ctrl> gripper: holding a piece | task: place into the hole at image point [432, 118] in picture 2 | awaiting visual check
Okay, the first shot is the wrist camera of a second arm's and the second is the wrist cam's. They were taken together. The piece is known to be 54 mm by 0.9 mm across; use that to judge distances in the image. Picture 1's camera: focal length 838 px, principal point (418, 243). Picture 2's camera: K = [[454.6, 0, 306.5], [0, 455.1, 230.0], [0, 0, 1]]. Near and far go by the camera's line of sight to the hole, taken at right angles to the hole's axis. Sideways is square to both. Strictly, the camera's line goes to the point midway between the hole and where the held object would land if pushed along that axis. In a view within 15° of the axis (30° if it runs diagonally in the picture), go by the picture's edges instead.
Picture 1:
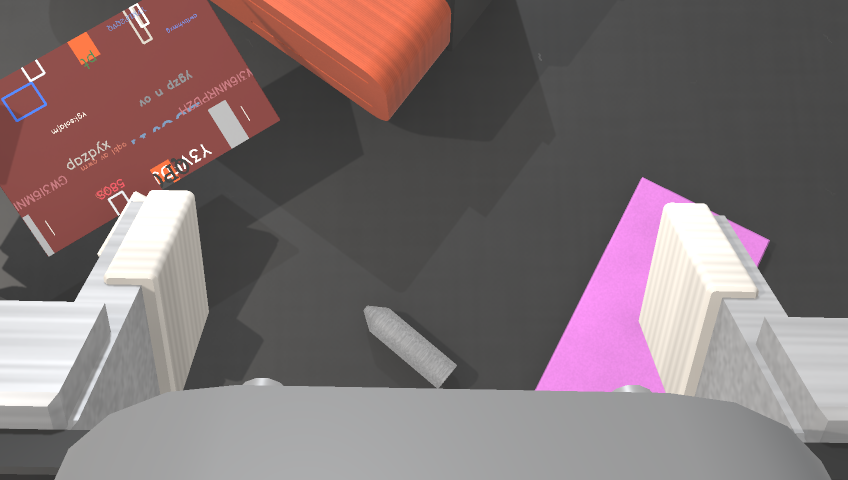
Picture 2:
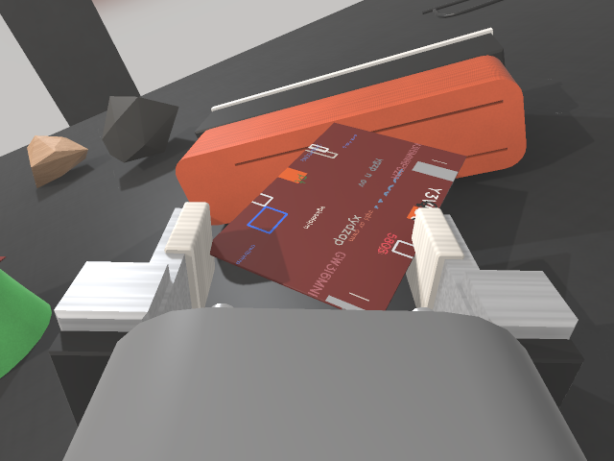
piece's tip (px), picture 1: (236, 47)
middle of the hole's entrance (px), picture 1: (302, 37)
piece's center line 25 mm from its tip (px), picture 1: (169, 86)
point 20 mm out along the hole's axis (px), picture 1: (264, 83)
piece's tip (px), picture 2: (396, 139)
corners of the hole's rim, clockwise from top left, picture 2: (369, 131), (500, 100), (500, 103), (370, 134)
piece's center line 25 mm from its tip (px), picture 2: (371, 170)
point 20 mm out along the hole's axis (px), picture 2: (436, 137)
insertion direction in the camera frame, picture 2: [0.15, -0.57, 0.81]
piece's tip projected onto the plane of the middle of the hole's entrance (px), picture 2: (396, 123)
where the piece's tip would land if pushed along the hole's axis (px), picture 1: (267, 11)
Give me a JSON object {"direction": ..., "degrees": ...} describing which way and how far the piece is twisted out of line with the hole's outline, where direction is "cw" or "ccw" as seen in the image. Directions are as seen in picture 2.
{"direction": "cw", "degrees": 20}
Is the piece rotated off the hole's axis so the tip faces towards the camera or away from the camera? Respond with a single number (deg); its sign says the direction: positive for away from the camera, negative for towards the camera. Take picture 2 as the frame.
-1
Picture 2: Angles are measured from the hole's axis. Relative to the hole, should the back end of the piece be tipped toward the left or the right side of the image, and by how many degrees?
Toward the right side, 21 degrees
